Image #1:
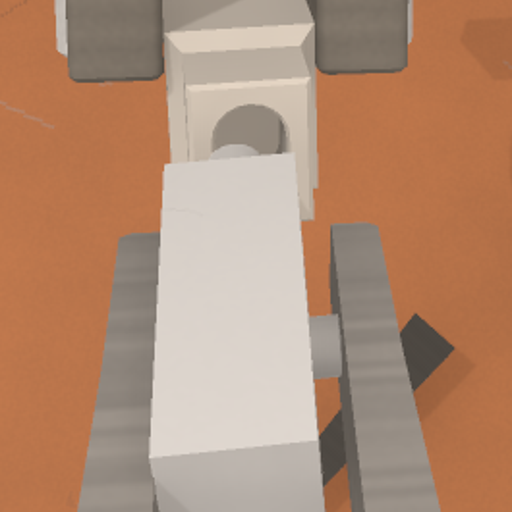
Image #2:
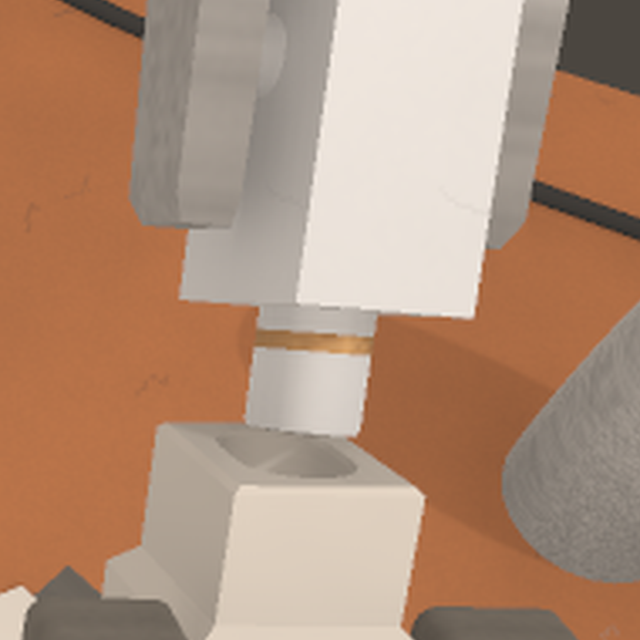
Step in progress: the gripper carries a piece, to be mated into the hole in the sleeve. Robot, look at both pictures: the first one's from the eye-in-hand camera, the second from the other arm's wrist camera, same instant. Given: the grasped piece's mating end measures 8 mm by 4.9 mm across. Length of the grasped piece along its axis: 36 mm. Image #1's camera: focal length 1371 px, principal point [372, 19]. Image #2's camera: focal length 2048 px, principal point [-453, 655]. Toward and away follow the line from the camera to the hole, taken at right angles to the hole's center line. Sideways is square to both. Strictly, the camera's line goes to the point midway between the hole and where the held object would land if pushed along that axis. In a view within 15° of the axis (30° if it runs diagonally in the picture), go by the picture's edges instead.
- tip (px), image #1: [237, 180]
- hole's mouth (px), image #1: [251, 156]
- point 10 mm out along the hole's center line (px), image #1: [262, 211]
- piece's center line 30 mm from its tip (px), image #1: [243, 461]
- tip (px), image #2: [300, 430]
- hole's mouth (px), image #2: [285, 453]
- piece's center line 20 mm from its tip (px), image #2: [351, 71]
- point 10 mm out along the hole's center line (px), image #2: [313, 278]
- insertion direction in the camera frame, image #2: [-0.02, 0.93, 0.37]
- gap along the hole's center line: 0.0009 m
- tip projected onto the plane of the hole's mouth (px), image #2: [297, 445]
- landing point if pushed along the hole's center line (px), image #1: [236, 175]
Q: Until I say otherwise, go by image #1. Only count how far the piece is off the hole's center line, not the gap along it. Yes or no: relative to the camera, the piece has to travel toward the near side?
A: Yes
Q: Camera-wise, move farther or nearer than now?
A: Nearer
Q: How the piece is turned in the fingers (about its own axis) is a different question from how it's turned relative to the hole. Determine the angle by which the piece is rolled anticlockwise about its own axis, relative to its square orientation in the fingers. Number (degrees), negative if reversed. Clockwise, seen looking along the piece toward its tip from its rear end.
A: 4
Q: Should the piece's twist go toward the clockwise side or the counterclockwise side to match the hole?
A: clockwise
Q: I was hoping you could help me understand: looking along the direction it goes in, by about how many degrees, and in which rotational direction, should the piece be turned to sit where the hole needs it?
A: 4° clockwise
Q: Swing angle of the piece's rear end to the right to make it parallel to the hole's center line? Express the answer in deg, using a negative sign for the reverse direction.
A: 5
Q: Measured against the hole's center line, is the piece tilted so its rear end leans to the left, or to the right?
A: left
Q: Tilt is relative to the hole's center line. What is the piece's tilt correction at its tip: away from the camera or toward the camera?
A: The tip needs 11° away from the camera.
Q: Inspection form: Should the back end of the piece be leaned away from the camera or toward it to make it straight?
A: The back end should be leaned 11° toward the camera.
